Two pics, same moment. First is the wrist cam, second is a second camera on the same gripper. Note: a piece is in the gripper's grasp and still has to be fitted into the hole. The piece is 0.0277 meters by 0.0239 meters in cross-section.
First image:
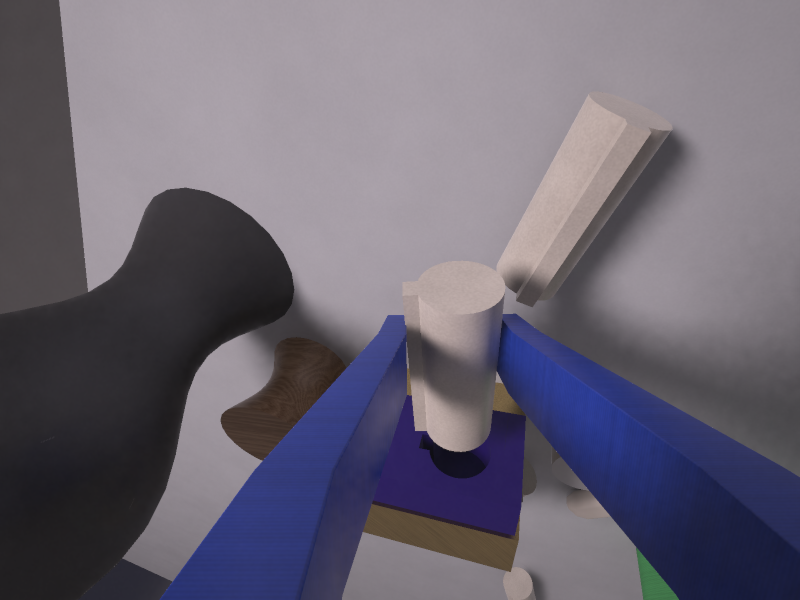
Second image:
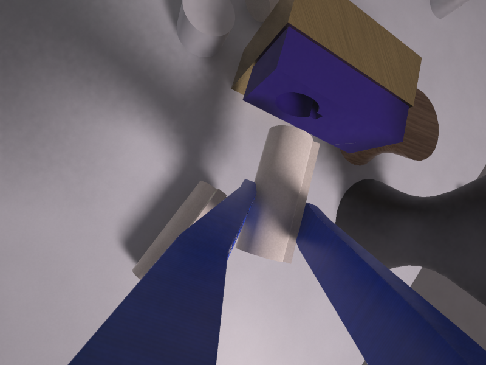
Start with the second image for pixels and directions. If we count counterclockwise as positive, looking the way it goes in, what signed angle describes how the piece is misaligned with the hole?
15°

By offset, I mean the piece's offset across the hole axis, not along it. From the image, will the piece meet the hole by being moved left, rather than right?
Yes

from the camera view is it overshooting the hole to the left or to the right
to the right

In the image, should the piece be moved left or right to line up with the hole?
Left
